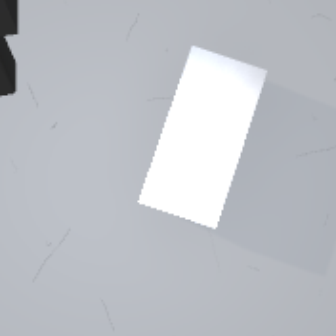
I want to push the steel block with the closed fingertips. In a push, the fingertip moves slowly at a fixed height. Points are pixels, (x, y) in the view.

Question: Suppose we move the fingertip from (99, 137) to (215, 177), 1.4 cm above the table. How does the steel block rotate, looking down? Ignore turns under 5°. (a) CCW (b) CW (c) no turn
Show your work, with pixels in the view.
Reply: In the view, it goes mostly right.
The center of mass is at (203, 137).
The push's line passes below the center of mass.
Pushing right, below the center of mass, turns it counterclockwise.
Answer: a
